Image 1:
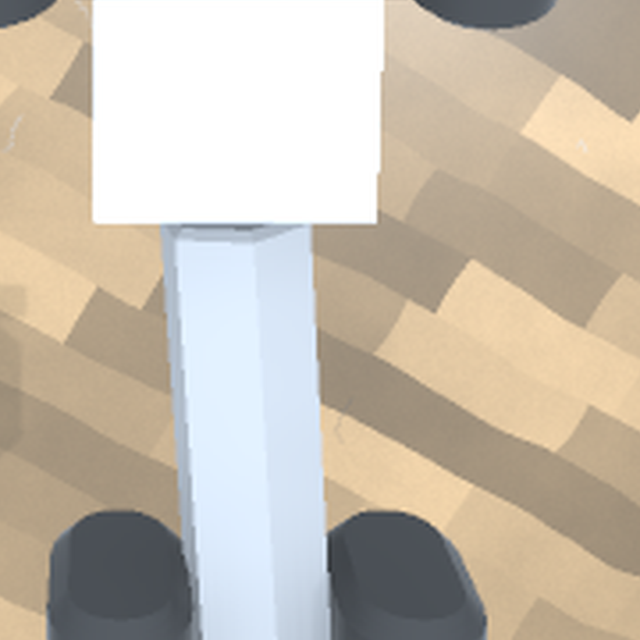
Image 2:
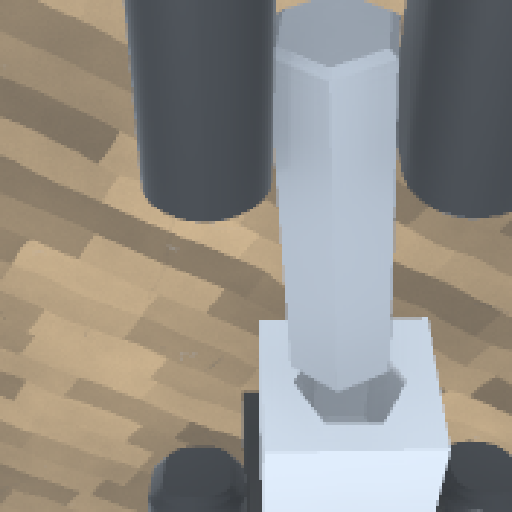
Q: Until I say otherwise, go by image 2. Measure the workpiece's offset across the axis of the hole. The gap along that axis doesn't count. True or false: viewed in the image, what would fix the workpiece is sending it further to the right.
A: True
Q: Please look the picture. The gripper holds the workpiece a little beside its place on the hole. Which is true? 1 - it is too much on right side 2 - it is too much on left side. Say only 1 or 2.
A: 2
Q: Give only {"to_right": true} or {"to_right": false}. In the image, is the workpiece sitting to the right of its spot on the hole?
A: {"to_right": false}
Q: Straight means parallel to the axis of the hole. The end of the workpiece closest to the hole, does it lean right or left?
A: It leans right.
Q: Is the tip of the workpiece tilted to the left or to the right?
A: The tip is tilted to the right.
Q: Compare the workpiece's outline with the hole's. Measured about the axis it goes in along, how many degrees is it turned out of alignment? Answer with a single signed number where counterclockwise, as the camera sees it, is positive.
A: +21.3 degrees
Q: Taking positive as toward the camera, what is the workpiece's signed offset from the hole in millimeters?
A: -1.7 mm
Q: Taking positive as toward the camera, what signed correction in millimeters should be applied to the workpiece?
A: +1.7 mm
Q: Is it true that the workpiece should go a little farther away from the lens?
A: No
